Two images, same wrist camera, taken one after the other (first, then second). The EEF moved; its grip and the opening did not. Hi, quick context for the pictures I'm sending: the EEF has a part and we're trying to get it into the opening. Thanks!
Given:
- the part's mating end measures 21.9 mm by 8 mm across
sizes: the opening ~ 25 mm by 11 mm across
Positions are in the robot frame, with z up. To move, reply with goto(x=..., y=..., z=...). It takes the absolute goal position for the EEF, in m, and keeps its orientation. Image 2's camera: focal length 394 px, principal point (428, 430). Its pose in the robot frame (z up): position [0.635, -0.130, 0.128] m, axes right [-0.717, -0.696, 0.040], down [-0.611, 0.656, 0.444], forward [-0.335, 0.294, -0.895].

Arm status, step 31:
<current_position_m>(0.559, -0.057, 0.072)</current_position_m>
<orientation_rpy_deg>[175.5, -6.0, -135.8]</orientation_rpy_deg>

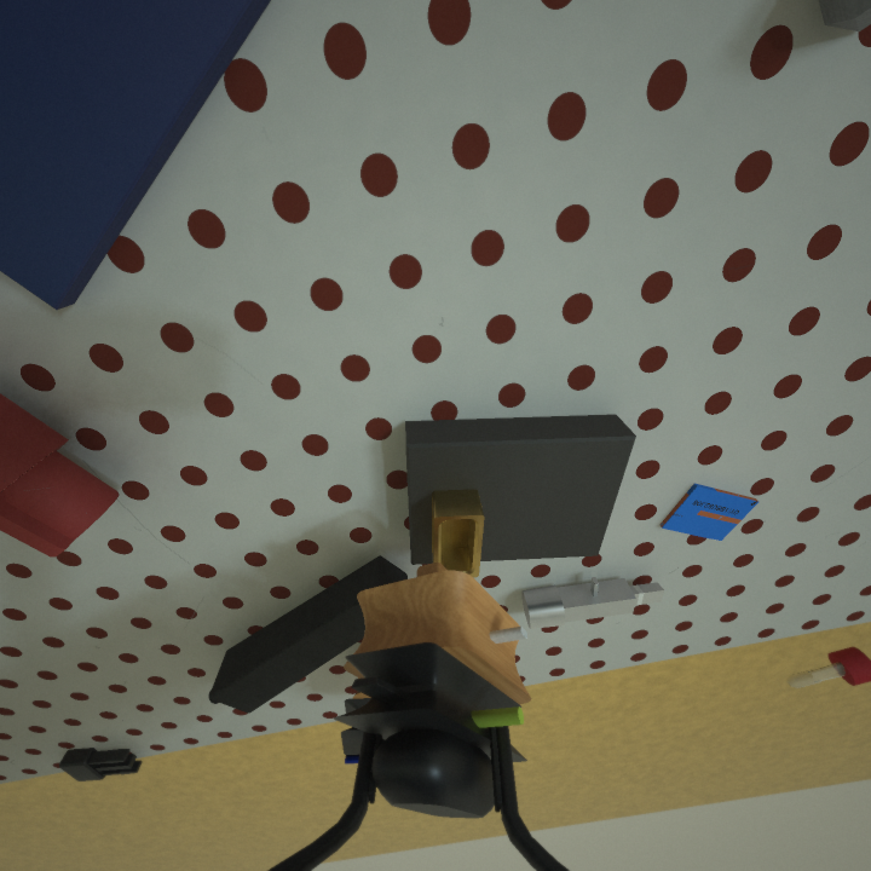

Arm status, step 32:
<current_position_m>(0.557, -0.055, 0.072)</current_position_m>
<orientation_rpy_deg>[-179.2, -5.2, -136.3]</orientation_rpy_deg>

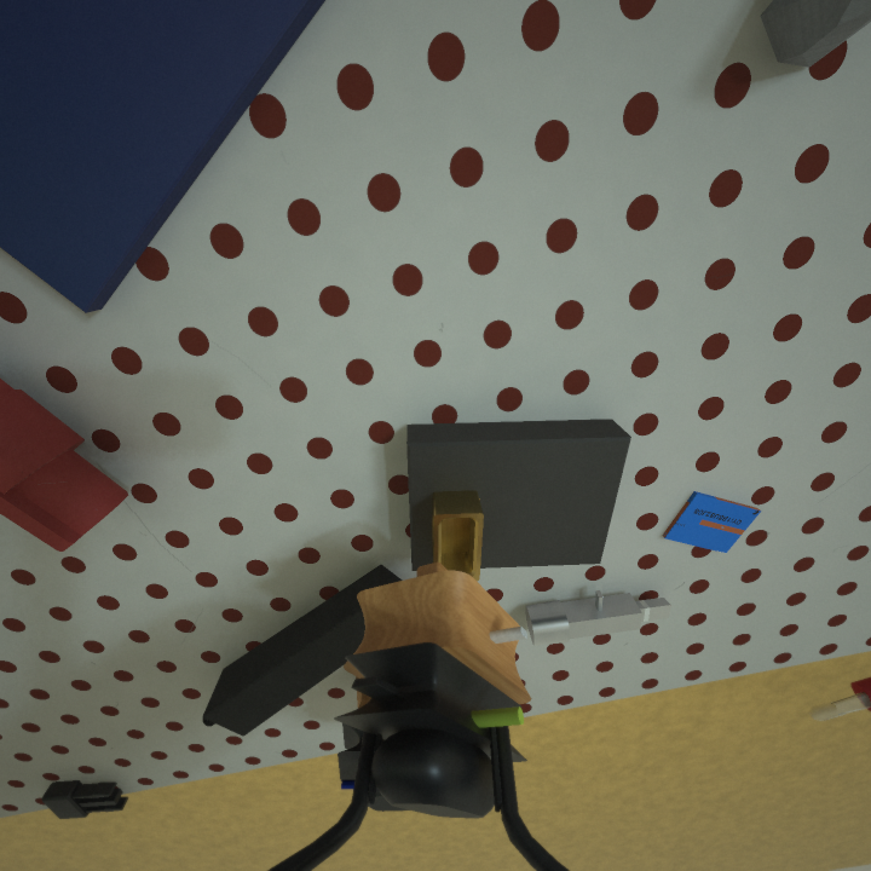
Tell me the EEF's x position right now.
0.557 m
